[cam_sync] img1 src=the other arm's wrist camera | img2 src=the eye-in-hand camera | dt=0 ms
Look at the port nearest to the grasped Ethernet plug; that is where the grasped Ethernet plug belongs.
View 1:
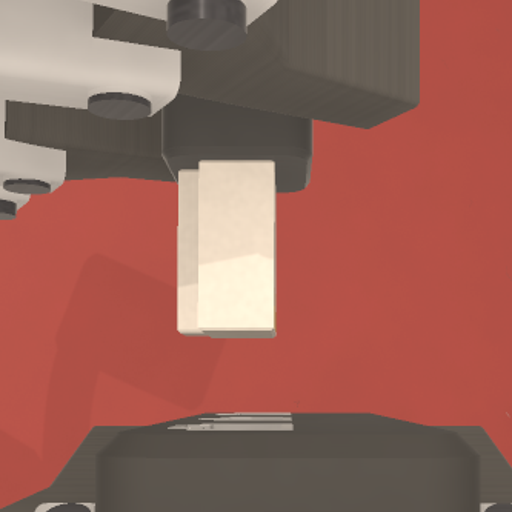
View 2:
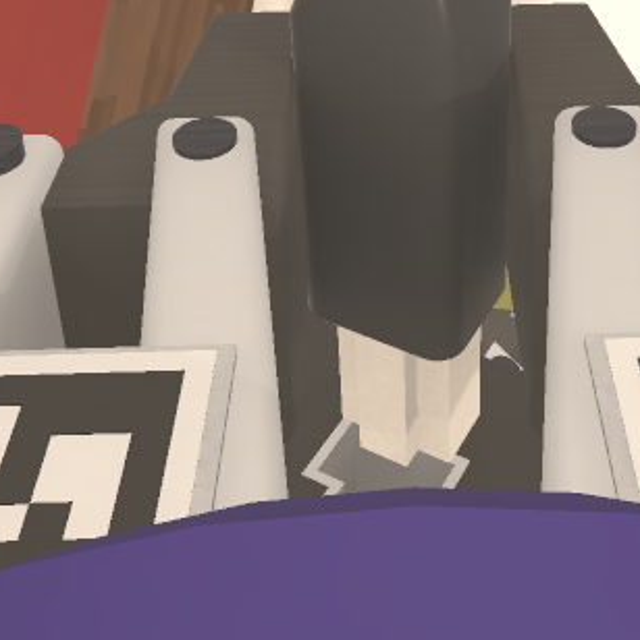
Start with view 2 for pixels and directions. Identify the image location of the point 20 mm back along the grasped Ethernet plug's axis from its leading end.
(407, 253)

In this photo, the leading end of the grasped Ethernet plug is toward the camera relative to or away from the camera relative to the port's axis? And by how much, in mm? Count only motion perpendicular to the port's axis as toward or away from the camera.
1.9 mm toward

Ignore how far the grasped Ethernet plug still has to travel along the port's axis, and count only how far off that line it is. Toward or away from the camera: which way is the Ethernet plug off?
Toward the camera

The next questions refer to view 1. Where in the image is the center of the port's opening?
(244, 426)

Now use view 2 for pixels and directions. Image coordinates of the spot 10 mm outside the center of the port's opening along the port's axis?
(383, 393)

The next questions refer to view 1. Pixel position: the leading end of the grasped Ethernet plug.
(239, 334)

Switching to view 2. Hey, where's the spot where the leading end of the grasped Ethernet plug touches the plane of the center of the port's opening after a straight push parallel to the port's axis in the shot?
(413, 482)

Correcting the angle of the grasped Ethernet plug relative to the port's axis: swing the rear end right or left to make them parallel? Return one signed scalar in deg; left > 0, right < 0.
0

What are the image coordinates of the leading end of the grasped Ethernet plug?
(411, 417)

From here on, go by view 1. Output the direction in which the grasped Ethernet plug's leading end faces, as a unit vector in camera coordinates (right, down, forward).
[0.00, 1.00, -0.04]

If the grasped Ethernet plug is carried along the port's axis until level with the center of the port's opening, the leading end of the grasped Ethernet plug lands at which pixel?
(239, 428)

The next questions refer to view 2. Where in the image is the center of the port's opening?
(386, 467)

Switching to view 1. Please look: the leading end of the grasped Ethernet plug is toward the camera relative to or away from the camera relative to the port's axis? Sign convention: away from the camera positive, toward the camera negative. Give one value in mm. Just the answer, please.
-3.2

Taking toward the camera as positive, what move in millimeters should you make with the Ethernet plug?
-3.2 mm
